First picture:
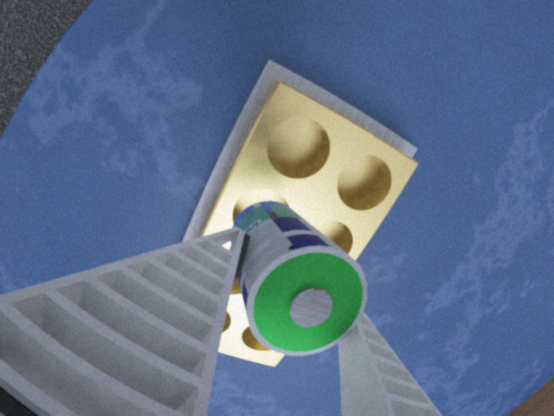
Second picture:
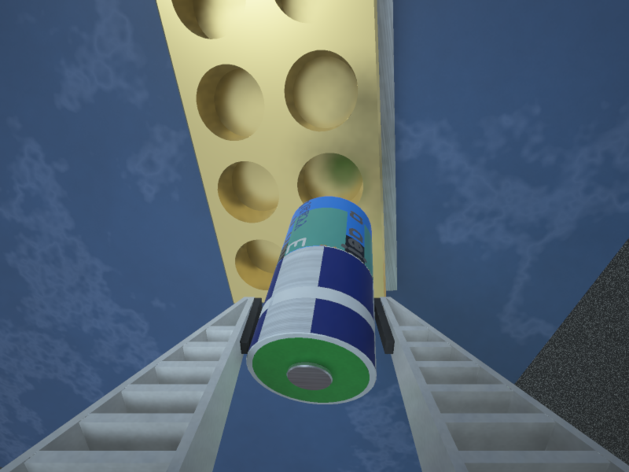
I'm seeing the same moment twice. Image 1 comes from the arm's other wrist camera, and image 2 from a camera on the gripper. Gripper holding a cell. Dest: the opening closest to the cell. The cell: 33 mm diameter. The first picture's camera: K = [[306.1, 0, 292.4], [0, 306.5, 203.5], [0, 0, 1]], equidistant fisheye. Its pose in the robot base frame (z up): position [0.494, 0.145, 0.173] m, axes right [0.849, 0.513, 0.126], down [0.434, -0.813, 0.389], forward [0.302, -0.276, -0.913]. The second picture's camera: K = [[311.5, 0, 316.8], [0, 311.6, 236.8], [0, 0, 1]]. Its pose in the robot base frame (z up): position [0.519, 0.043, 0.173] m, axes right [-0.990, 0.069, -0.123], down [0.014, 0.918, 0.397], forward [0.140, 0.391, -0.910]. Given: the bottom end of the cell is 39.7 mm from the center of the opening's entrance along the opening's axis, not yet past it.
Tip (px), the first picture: [267, 237]
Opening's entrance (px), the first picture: [261, 217]
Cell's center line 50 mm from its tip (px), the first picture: [299, 288]
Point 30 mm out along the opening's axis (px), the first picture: [263, 243]
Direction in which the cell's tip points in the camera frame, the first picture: [-0.26, -0.19, 0.95]
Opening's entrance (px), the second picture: [329, 186]
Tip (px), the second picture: [330, 231]
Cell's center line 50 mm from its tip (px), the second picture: [315, 336]
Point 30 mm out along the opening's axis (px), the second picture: [323, 204]
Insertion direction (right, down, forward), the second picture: [0.12, -0.40, 0.91]
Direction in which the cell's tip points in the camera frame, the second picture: [0.12, -0.60, 0.79]
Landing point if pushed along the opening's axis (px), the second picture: [336, 202]
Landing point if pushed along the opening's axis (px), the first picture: [263, 202]

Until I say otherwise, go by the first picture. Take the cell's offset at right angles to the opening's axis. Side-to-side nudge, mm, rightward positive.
-2.0 mm

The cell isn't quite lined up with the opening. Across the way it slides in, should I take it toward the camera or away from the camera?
away

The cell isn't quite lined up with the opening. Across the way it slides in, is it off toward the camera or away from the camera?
toward

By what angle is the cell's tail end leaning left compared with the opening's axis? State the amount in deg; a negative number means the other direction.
-8

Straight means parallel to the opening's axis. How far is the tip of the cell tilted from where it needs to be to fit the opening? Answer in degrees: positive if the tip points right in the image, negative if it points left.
-8°

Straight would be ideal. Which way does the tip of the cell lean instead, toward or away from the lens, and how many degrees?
Away from the lens, 11°

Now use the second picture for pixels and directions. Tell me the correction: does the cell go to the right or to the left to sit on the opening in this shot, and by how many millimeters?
To the left, 5.7 millimeters

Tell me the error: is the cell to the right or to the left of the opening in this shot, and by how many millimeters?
To the right, 5.7 millimeters
